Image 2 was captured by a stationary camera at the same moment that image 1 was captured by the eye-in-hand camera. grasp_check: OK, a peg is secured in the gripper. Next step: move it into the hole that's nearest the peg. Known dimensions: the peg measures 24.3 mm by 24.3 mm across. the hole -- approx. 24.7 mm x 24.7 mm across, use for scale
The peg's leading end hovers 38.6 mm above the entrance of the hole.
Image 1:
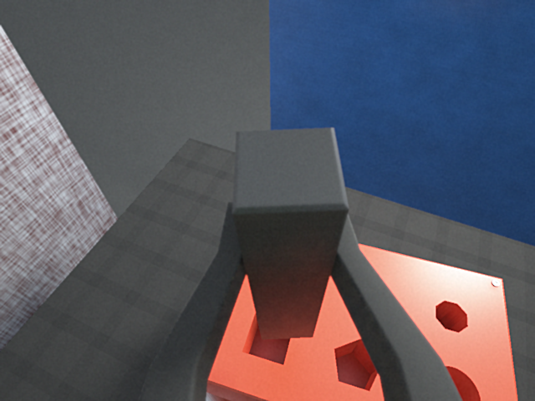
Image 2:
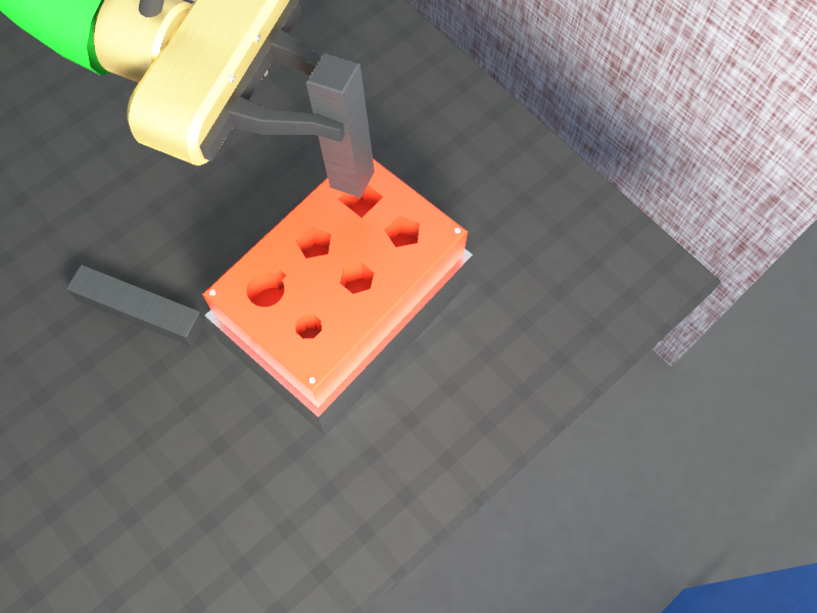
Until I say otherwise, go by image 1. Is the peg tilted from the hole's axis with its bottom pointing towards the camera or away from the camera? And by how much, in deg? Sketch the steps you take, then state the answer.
If it were straight, the peg would be seen about 21° from end-on
It's seen about 16° from end-on
Its tail end leans 21 - 16 = 5° towards the camera, so its bottom points away from the camera
Answer: away, 5°
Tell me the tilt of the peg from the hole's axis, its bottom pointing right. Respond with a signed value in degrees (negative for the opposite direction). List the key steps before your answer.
Bottom at [286, 313]
50 mm back along its center line: [286, 273]
If it were straight, that would be at [289, 265]
The difference has a component of 3.3 px left
At about 2.63 px/mm, that's 3.3 / 2.63 = 1.3 mm
Its tail end leans asin(1.3 / 50) = 1° that way, so its bottom points right
Answer: +1
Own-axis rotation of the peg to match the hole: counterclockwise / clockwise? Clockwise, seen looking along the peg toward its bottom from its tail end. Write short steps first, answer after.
Across its bottom, its midline runs from [263, 314] to [308, 312]
Matched to the hole, that would run from [264, 307] to [308, 319]
So it's rolled about 18° counterclockwise
Answer: clockwise
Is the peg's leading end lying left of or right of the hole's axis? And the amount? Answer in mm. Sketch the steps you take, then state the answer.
Bottom at [286, 313], hole at [269, 337]
Gap along the axis ≈ 38.6 mm
Pushed straight in, it lands at [284, 337]
Its miss has a component of 15.1 px right
Scale that way ≈ 1.71 px/mm
Offset = 15.1 / 1.71 = 8.8 mm
Answer: right, 8.8 mm
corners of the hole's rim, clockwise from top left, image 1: [255, 311], [294, 322], [283, 365], [242, 351]
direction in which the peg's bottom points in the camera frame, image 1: [0.03, 0.57, 0.82]
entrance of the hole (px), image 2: [360, 198]
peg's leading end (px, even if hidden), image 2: [352, 180]
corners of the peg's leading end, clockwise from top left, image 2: [345, 163], [373, 173], [360, 197], [331, 187]
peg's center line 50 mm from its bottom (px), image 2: [344, 137]
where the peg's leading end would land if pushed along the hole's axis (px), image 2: [355, 207]
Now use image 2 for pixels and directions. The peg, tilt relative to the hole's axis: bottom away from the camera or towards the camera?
towards
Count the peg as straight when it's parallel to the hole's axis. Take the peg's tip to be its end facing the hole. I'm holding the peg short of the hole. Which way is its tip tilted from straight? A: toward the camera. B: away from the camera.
A
